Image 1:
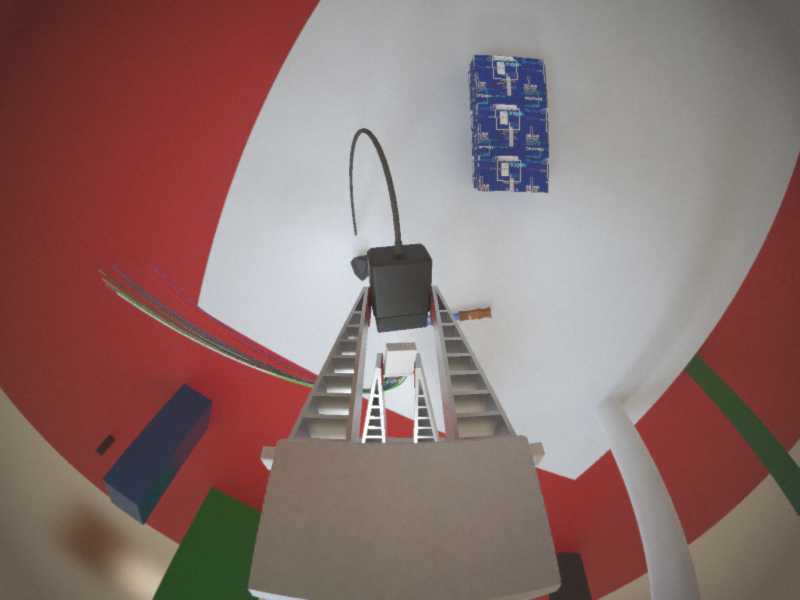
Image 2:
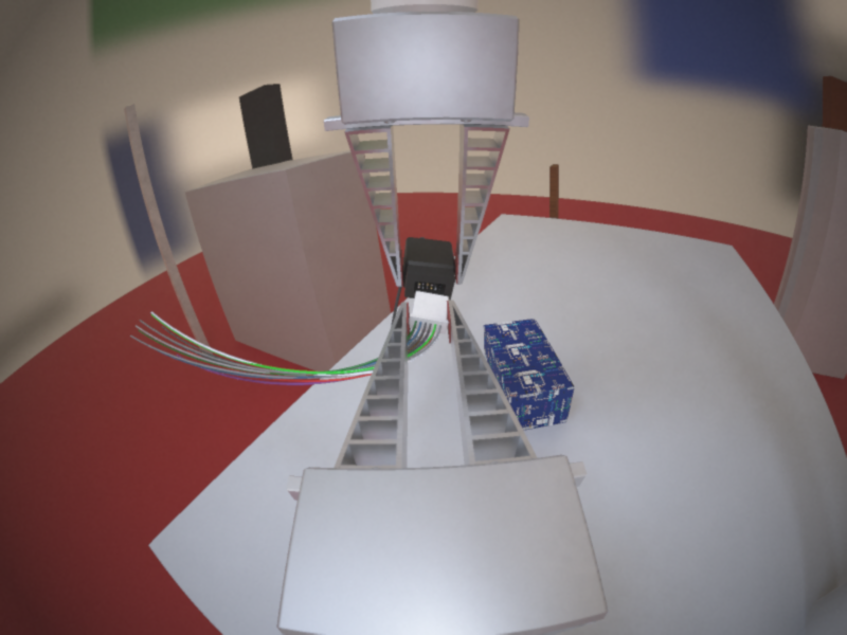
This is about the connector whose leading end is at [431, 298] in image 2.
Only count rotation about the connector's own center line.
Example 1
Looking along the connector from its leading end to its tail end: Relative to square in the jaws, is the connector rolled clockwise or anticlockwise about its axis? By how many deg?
11 deg anticlockwise
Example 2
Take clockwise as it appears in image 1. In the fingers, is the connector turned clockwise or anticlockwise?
Anticlockwise
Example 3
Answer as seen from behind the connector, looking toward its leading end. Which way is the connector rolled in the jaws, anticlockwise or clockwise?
Clockwise
